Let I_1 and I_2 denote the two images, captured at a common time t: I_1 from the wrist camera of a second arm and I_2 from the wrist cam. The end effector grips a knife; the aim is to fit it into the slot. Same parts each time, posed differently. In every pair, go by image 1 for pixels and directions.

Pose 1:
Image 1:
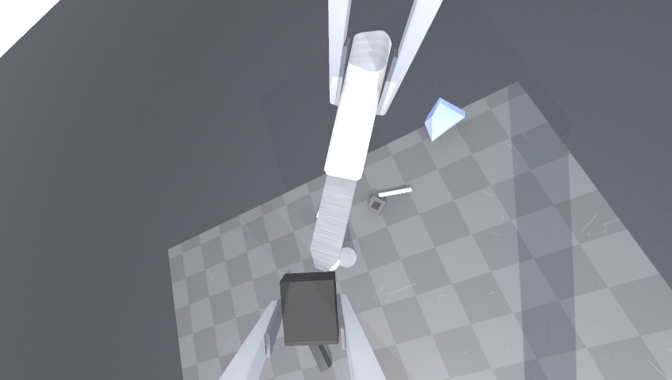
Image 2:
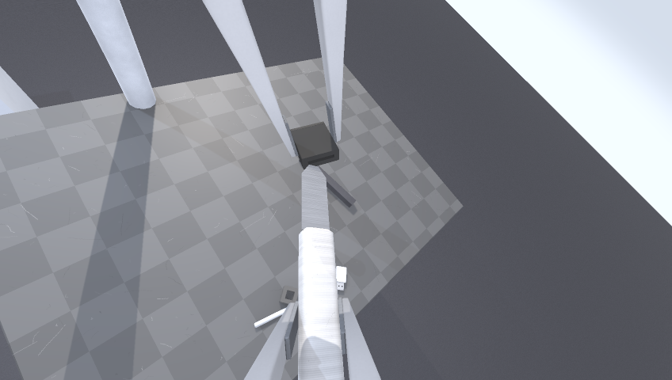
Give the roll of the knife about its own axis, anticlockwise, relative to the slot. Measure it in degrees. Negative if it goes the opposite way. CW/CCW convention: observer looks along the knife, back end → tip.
-24.5
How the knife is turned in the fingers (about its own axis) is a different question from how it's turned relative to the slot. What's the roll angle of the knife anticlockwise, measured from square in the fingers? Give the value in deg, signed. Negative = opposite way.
-26.8
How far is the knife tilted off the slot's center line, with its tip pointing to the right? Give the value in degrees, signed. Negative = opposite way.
-17.0
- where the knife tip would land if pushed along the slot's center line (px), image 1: (321, 275)

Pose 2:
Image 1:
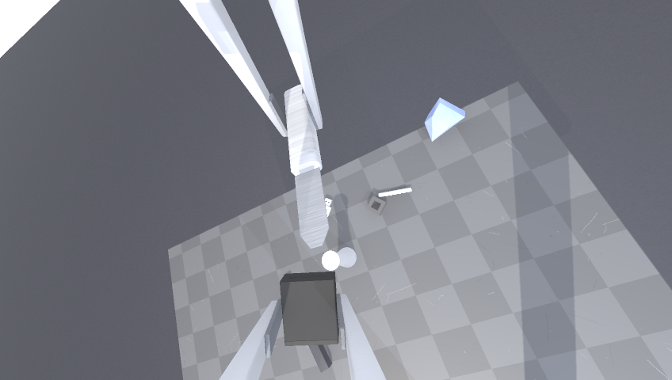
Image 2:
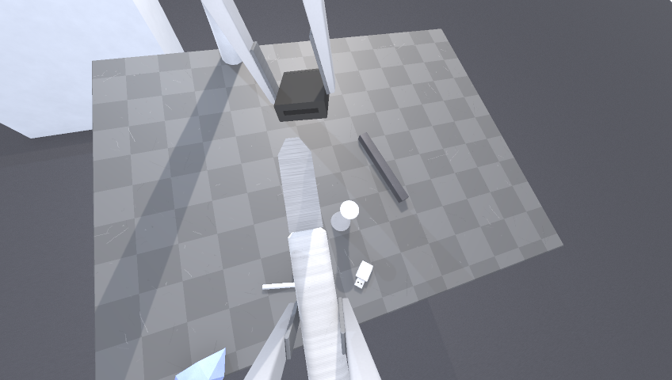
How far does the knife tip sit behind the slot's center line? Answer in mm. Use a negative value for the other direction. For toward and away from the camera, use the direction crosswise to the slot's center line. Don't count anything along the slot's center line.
+5
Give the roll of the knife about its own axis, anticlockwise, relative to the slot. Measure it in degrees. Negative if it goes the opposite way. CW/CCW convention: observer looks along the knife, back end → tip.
-15.0
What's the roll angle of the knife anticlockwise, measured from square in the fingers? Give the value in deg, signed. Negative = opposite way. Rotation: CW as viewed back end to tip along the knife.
-8.9
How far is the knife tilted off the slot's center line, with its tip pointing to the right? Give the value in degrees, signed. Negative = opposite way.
+2.3
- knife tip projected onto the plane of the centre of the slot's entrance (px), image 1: (318, 271)

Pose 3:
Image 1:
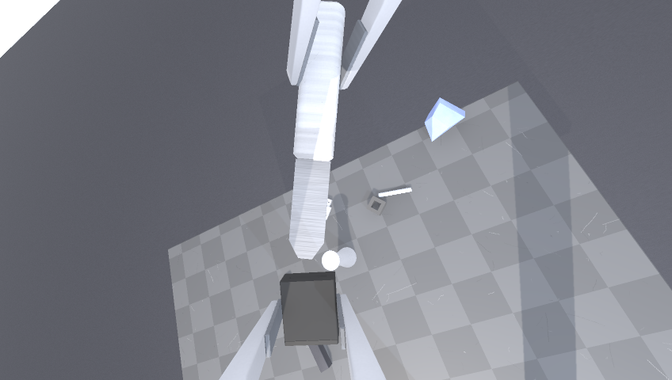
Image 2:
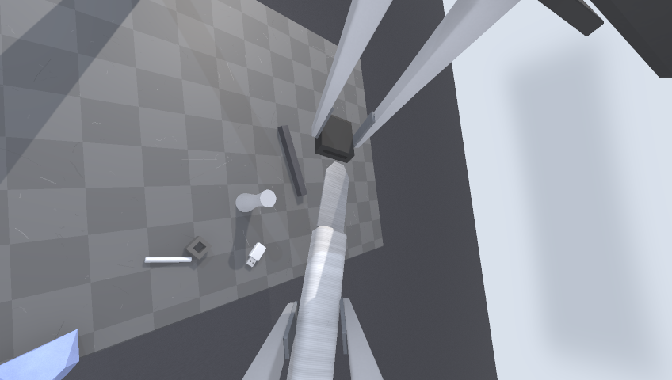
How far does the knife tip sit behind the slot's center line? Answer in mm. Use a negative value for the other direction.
-4
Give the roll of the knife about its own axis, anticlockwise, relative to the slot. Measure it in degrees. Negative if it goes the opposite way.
+0.2
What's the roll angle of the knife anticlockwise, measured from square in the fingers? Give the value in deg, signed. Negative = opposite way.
-31.1
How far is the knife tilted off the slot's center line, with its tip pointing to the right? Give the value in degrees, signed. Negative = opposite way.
-9.0
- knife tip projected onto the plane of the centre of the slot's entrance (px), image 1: (306, 280)

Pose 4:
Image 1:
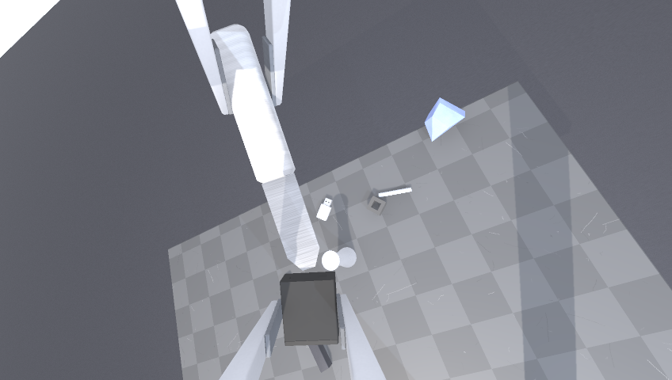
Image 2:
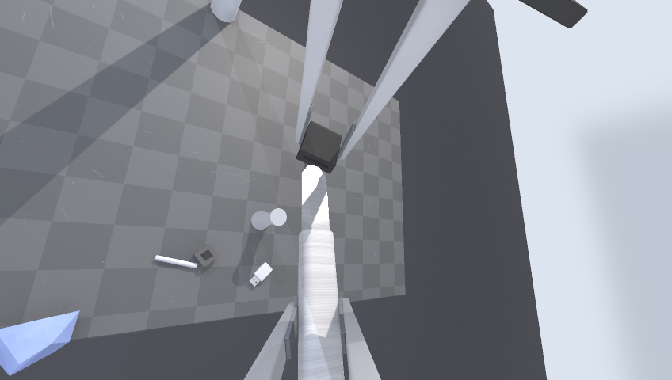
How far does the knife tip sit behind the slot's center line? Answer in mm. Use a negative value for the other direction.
0
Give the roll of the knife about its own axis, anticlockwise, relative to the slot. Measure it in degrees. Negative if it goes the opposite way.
+1.9
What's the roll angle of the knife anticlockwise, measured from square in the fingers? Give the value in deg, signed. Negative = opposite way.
-25.0
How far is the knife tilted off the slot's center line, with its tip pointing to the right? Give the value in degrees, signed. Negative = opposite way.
+14.4
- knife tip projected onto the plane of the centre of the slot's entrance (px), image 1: (309, 276)

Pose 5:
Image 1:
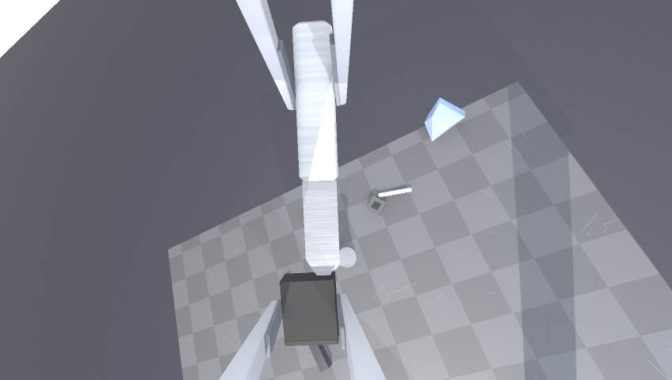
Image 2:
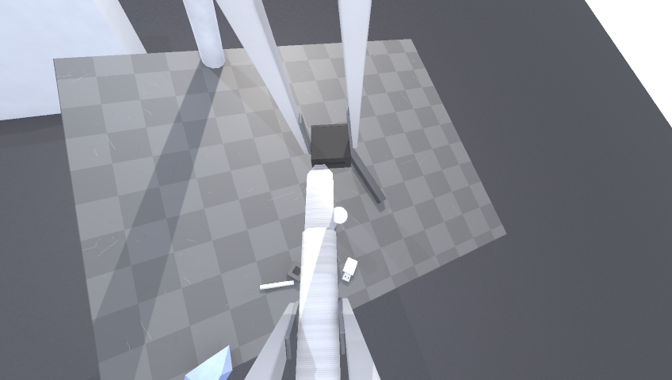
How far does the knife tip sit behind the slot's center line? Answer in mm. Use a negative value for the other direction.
-1
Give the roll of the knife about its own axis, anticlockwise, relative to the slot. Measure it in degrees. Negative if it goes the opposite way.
+0.4
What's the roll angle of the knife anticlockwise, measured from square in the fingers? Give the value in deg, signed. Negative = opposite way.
0.0
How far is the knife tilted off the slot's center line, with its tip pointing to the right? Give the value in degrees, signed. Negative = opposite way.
-1.6
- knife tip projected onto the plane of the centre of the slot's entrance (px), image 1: (323, 275)
